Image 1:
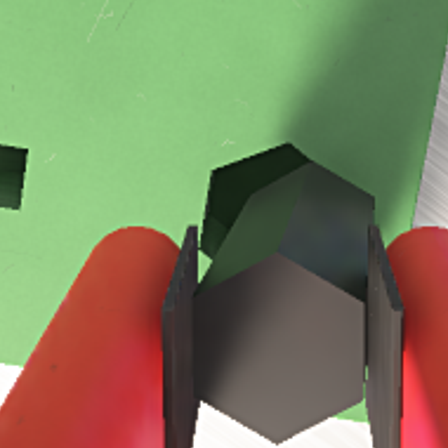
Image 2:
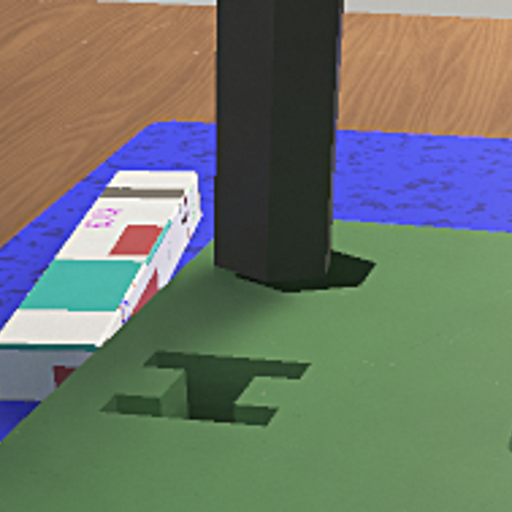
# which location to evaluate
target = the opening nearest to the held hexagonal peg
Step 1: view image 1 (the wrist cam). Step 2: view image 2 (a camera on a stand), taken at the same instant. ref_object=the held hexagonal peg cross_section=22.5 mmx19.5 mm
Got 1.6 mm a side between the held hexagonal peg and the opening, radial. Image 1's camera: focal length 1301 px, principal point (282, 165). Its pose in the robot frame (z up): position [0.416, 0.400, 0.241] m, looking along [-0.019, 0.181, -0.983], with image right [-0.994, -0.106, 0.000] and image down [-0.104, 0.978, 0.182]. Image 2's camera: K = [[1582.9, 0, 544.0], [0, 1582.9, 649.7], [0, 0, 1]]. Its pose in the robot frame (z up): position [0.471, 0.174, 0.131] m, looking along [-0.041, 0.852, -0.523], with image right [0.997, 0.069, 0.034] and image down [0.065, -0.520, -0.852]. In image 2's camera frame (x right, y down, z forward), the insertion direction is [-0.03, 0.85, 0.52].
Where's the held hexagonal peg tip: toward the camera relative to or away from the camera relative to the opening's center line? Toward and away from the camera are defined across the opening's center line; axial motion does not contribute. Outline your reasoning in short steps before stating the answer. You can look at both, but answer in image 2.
Image 2: tip at (273, 260), opening at (306, 269)
Image 1: tip at (312, 230), opening at (275, 221)
Let g be the gap along the axis, d the offset away from image 2's camera, and s the offset to the right in image 2
s ≈ -5.7 mm
In image 2 it looks 1.6 mm out along the axis: 0.95 g + 0.31 d = 1.6
In image 1 it looks 1.2 mm out along the axis: 0.22 g + 0.96 d + 0.14 s = 1.2
Solving: g = 1.1 mm, d = 1.8 mm
So: Away
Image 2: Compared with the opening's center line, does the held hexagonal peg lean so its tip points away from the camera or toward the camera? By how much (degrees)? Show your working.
Tip at (273, 260)
30 mm back along its center line: (278, 87)
If it were straight, that would be at (263, 85)
The difference has a component of 1.0 px toward the camera
At about 1.32 px/mm, that's 1.0 / 1.32 = 0.8 mm
Its back end leans asin(0.8 / 30) = 2° that way, so its tip points away from the camera
So: Away, 2°
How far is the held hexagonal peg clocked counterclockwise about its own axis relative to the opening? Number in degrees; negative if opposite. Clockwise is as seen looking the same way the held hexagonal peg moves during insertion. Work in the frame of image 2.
10
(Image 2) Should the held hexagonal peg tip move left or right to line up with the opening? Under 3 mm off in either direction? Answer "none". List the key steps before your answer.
Tip at (273, 260), opening at (306, 269)
Gap along the axis ≈ 1.1 mm
Pushed straight in, it lands at (273, 266)
Its miss has a component of 32.6 px left
Scale that way ≈ 5.68 px/mm
Offset = 32.6 / 5.68 = 5.7 mm
So: Right
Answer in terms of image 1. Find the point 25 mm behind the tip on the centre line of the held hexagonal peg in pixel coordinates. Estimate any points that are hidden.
(300, 269)
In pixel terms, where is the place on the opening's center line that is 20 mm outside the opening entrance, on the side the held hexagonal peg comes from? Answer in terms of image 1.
(274, 253)
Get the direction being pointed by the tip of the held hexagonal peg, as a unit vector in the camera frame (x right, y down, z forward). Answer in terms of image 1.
[0.09, -0.17, 0.98]
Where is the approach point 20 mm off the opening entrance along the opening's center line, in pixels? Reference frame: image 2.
(301, 155)
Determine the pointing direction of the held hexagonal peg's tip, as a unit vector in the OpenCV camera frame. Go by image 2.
[-0.12, 0.84, 0.53]
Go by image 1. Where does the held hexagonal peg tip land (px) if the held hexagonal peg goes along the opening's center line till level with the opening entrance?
(312, 228)
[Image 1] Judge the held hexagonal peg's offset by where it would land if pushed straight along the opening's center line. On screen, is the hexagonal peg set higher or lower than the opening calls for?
lower
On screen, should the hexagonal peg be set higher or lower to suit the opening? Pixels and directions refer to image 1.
higher
